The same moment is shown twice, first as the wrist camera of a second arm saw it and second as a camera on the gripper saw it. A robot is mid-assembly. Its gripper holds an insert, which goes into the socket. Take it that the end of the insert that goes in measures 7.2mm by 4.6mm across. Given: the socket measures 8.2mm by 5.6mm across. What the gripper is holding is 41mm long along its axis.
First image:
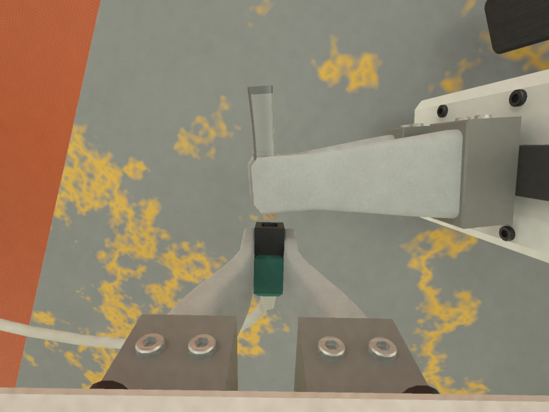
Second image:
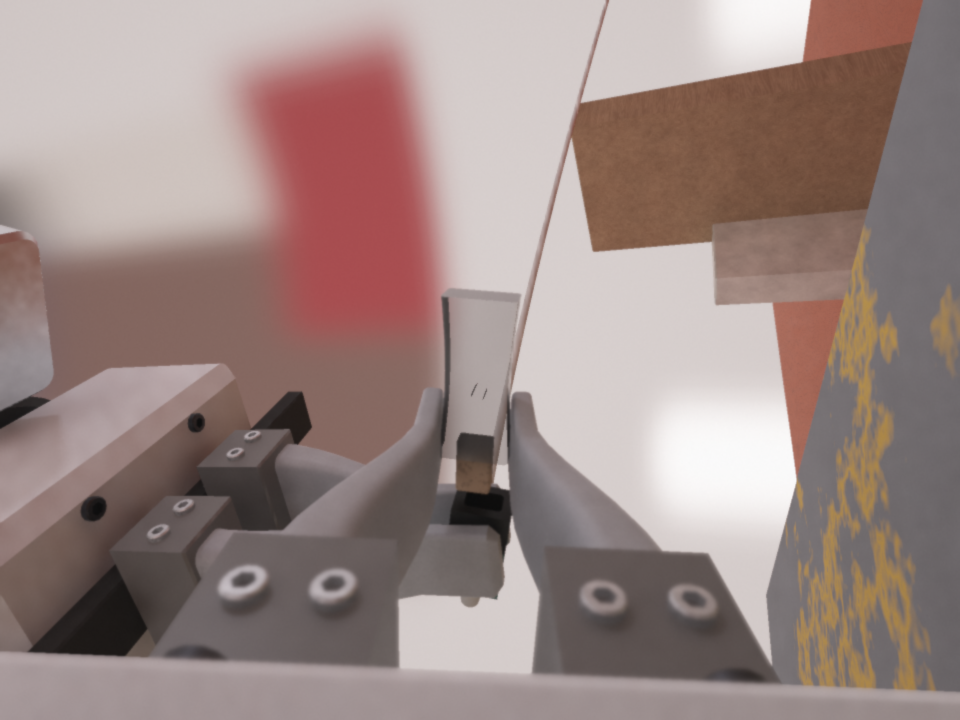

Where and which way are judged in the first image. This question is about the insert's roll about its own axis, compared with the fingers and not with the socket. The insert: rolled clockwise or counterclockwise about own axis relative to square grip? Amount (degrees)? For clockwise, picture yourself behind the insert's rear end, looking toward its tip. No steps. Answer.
Clockwise, 9 degrees
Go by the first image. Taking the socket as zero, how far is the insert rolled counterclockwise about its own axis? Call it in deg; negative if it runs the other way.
-1
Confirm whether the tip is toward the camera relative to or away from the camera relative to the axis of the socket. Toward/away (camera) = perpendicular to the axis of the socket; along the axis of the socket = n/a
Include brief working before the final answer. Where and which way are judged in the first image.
The first image: tip at [269, 217], socket at [269, 224]
The second image: tip at [473, 486], socket at [484, 500]
Let g be the gap along the axis, d the offset away from the first image's camera, and s the offset to the right in the first image
s ≈ 0.0 mm
In the first image it looks 2.6 mm out along the axis: 0.99 g + 0.16 d = 2.6
In the second image it looks -2.6 mm across the axis (right is positive): 1.0 d - 0.05 s = -2.6
Solving: g = 3.0 mm, d = -2.6 mm
=> Toward
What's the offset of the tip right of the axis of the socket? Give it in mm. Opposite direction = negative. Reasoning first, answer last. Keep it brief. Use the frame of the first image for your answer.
Tip at [269, 217], socket at [269, 224]
Gap along the axis ≈ 3.1 mm
Pushed straight in, it lands at [269, 226]
Its miss has a component of 0.0 px left
Scale that way ≈ 2.89 px/mm
Offset = 0.0 / 2.89 = 0.0 mm
=> 0.0
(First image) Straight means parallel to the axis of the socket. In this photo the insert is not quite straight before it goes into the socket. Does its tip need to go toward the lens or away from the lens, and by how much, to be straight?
Toward the lens, 5°
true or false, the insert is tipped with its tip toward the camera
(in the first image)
false
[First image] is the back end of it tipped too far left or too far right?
left
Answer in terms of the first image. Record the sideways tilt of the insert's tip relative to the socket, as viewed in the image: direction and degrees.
Right, 5°
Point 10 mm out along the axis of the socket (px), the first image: [270, 196]
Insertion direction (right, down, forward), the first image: [-0.02, 0.99, 0.11]
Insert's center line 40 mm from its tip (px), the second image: [481, 301]
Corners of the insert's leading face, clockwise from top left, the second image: [459, 478], [492, 482], [488, 494], [454, 490]
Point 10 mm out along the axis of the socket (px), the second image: [489, 461]
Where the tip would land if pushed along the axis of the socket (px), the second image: [472, 497]
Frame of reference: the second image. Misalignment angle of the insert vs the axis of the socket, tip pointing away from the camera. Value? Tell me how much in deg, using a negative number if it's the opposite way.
-5
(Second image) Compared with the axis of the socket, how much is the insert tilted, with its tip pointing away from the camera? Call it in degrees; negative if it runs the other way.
-5
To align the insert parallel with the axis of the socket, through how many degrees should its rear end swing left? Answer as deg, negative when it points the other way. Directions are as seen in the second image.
-4
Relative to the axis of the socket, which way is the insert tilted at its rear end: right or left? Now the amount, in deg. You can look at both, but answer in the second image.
Left, 4 degrees
